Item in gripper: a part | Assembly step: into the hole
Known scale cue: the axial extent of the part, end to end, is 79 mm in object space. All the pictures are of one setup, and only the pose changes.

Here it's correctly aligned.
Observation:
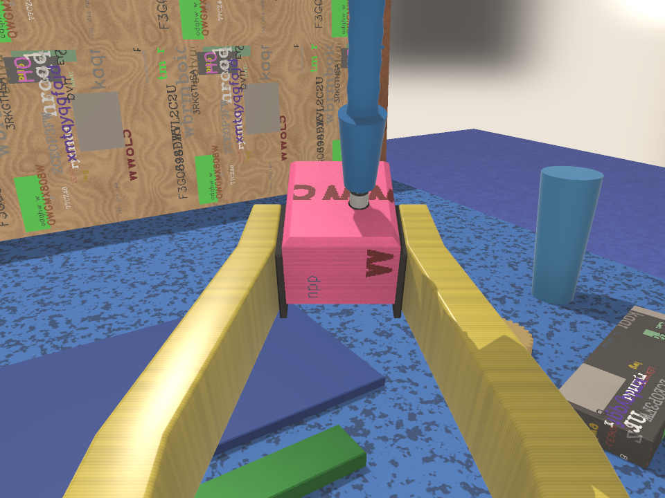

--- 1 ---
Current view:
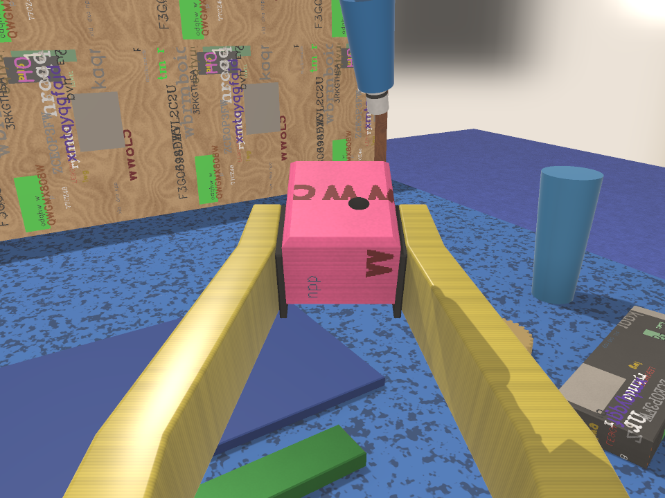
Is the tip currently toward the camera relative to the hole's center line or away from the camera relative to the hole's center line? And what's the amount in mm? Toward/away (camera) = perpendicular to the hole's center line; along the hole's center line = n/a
Away, 0.6 mm

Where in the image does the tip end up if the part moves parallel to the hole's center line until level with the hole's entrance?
(372, 202)

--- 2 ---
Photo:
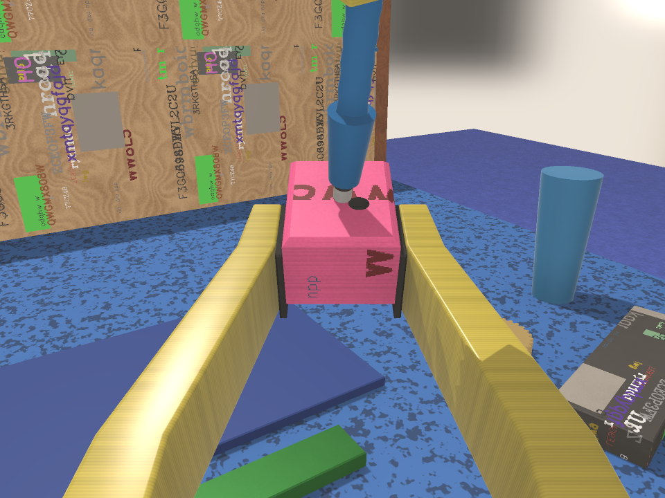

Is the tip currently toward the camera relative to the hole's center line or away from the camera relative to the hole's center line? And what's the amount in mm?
Away, 2.1 mm

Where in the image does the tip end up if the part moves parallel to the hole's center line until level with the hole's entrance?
(342, 198)
